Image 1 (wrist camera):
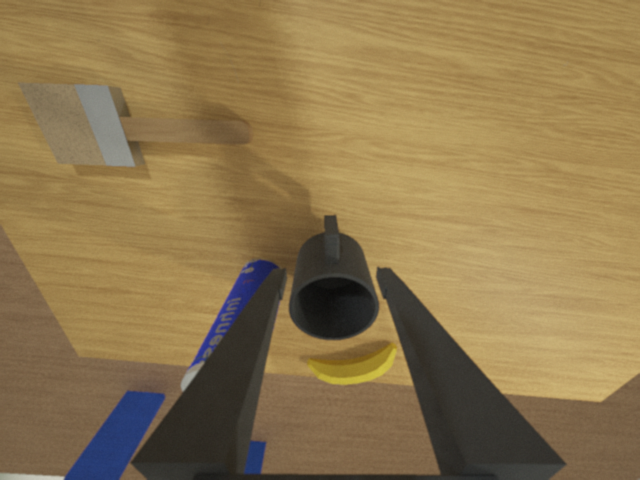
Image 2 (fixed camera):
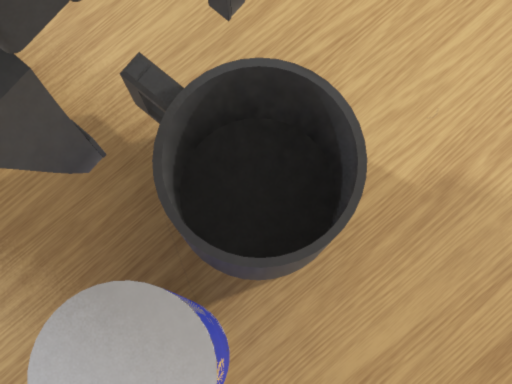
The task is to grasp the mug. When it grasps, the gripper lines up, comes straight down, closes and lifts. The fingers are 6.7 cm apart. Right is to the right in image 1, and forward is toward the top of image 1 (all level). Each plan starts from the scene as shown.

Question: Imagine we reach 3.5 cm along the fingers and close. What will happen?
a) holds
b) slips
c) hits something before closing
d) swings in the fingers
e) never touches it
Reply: a

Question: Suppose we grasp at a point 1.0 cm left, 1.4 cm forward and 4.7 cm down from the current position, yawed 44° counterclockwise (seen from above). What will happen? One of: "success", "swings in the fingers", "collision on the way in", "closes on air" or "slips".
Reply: slips

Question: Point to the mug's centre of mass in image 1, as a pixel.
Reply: [331, 274]

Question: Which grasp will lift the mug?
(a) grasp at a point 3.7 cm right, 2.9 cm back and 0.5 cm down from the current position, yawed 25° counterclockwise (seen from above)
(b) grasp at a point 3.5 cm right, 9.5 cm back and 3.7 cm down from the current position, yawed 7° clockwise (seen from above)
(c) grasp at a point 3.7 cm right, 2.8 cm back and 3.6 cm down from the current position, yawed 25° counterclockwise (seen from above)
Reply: (c)

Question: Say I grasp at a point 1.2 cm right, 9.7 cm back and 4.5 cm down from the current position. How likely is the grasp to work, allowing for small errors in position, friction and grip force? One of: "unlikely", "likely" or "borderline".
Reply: unlikely

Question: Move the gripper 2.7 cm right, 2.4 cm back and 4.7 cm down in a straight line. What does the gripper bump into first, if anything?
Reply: The mug
